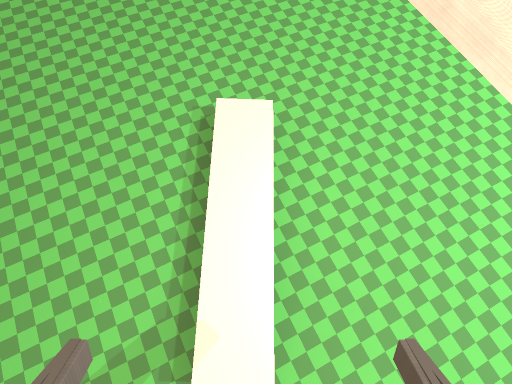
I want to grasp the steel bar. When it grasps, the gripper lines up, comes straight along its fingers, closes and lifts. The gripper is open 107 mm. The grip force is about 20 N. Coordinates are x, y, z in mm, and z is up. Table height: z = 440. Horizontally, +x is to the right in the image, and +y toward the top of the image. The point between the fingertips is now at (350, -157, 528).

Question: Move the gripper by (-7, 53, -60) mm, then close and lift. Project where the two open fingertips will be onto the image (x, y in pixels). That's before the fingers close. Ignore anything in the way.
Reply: (147, 237) and (322, 239)

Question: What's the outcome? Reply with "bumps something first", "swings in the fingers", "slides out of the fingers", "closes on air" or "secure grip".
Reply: closes on air

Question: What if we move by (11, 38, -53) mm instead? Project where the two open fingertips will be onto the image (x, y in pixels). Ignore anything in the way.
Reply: (172, 261) and (358, 262)

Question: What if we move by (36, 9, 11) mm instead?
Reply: (191, 322) and (509, 323)

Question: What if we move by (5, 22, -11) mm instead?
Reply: (128, 286) and (385, 287)

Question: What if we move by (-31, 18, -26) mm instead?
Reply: (56, 296) and (294, 297)

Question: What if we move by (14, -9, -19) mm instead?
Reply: (145, 368) and (410, 367)

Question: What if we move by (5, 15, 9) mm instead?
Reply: (101, 301) and (414, 302)

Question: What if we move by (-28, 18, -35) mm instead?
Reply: (76, 298) and (298, 299)
